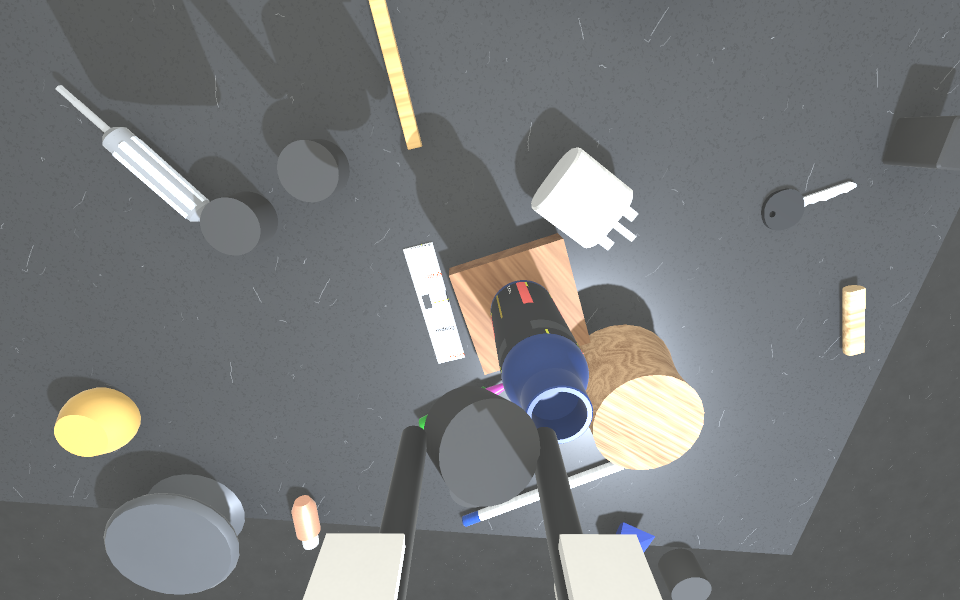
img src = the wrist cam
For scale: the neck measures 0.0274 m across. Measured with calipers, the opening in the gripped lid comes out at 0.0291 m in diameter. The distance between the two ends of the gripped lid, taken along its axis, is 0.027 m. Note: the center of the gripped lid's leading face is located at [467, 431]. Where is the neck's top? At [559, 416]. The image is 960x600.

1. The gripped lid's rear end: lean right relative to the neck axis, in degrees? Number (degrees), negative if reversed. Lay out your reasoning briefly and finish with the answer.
Leading end at [467, 431]
20 mm back along its center line: [484, 445]
If it were straight, that would be at [468, 469]
The difference has a component of 19.7 px right
At about 3.13 px/mm, that's 19.7 / 3.13 = 6.3 mm
Its rear end leans asin(6.3 / 20) = 18° that way, so its leading end points left
=> 18
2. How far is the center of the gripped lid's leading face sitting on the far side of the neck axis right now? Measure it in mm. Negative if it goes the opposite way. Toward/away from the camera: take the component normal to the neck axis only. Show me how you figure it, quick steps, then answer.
Leading end at [467, 431], neck at [559, 416]
Gap along the axis ≈ 14.8 mm
Pushed straight on, it lands at [467, 407]
Its miss has a component of 25.3 px toward the camera
Scale that way ≈ 2.16 px/mm
Offset = 25.3 / 2.16 = 11.7 mm
=> -11.7
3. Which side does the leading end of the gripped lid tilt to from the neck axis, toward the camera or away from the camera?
away
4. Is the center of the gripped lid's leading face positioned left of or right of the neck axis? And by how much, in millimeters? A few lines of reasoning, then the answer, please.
Leading end at [467, 431], neck at [559, 416]
Gap along the axis ≈ 14.8 mm
Pushed straight on, it lands at [467, 407]
Its miss has a component of 88.9 px left
Scale that way ≈ 2.54 px/mm
Offset = 88.9 / 2.54 = 35.0 mm
=> left, 35.0 mm
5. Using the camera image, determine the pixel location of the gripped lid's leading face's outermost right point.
[509, 419]
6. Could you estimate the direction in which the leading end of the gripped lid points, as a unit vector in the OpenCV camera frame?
[-0.29, 0.03, 0.96]
